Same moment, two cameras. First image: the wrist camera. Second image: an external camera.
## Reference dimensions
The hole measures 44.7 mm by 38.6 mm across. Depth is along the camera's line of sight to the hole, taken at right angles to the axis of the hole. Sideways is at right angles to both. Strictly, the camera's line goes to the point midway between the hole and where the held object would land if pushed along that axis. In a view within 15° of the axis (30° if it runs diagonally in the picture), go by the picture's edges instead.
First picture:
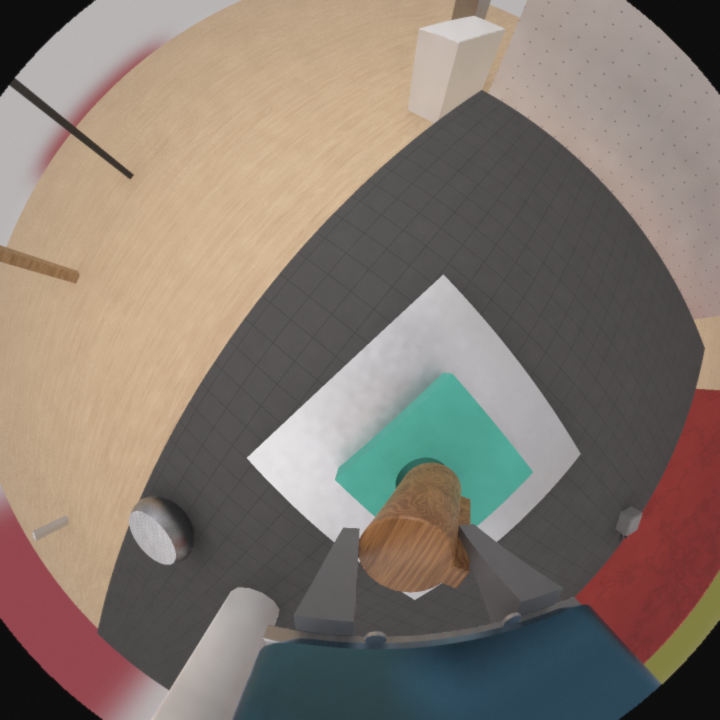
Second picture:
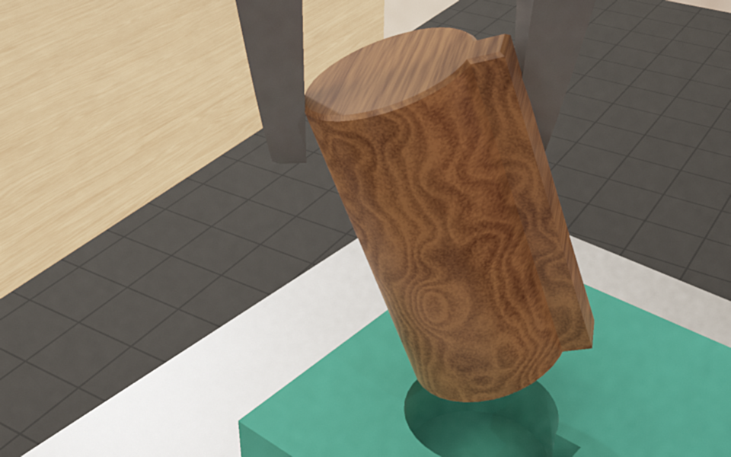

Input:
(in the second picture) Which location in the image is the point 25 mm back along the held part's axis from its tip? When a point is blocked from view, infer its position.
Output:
(460, 267)

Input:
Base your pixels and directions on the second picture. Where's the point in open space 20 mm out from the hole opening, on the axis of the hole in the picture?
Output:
(486, 348)

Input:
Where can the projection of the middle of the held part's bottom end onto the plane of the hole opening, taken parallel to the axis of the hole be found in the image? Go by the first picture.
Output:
(425, 479)

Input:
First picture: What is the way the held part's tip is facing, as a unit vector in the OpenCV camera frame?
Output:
[0.36, 0.10, 0.93]

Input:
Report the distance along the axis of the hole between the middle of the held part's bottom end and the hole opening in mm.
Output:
17.8 mm

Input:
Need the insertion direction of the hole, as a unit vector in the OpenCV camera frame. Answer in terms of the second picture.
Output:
[0.00, 0.84, 0.54]

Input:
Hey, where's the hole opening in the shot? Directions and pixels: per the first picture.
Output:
(423, 483)

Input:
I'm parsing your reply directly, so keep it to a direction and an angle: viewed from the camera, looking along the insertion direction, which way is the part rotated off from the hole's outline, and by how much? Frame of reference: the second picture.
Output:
counterclockwise 26°

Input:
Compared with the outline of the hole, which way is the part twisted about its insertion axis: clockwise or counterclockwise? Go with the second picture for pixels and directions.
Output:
It's twisted counterclockwise.

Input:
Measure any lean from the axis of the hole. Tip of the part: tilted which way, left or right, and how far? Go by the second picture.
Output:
20° to the right

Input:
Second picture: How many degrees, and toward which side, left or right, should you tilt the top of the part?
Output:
20 degrees, right

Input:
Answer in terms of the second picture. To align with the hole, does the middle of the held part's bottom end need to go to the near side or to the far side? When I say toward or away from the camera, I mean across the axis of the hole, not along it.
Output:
near side

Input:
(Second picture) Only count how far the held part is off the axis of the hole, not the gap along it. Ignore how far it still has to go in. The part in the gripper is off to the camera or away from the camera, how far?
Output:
Away from the camera, 2.9 mm.

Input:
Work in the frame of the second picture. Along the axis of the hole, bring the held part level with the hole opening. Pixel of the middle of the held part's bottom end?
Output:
(484, 402)

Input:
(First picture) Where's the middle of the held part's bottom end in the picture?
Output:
(430, 490)

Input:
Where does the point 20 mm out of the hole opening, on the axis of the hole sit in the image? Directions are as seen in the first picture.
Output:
(429, 496)

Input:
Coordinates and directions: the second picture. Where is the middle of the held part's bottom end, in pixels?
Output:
(489, 348)

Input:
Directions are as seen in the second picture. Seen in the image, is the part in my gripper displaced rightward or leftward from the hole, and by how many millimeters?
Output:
Rightward, 0.7 mm

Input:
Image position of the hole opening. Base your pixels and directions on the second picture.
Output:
(480, 410)

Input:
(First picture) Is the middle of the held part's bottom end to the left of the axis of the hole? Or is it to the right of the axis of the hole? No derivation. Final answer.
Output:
right

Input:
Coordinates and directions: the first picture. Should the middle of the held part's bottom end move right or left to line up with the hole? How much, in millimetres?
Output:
left, 2.5 mm
